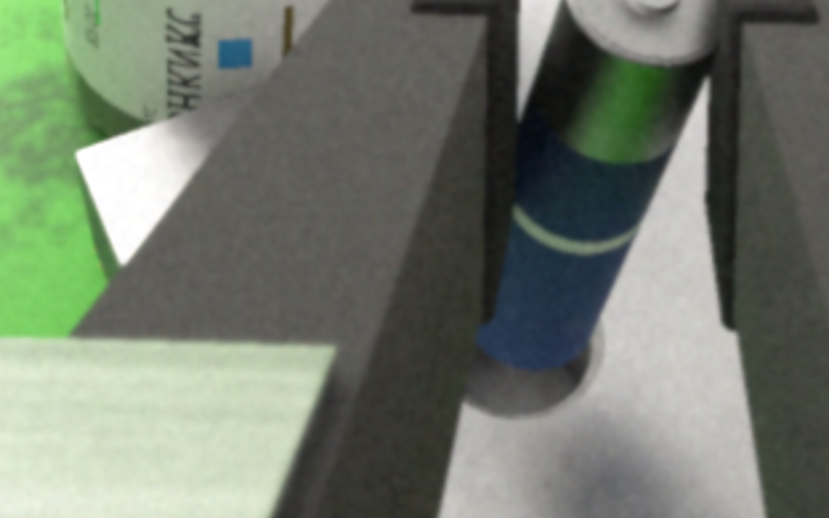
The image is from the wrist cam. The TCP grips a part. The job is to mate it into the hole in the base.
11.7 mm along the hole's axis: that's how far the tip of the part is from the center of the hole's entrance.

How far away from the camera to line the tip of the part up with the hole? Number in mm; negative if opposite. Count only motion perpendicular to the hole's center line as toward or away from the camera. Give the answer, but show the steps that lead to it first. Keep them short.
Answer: Tip at (528, 308), hole at (519, 339)
Gap along the axis ≈ 11.7 mm
Pushed straight in, it lands at (523, 367)
Its miss has a component of 28.4 px closer to the camera
Scale that way ≈ 8.37 px/mm
Offset = 28.4 / 8.37 = 3.4 mm
Final answer: 3.4
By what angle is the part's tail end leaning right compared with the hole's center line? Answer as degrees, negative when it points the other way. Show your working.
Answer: Tip at (528, 308)
30 mm back along its center line: (595, 137)
If it were straight, that would be at (541, 129)
The difference has a component of 54.0 px right
At about 10.86 px/mm, that's 54.0 / 10.86 = 5.0 mm
Its tail end leans asin(5.0 / 30) = 10° that way, so its tip points left
Final answer: 10
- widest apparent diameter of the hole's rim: 147 px
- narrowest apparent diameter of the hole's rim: 133 px
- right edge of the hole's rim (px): (592, 343)
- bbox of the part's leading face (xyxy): [460, 247, 594, 372]
